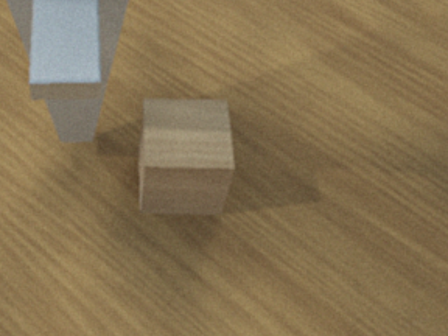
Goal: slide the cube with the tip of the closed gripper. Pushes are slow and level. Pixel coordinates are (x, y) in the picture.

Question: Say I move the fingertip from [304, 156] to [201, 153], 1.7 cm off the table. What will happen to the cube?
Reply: It slides along with almost no turn.
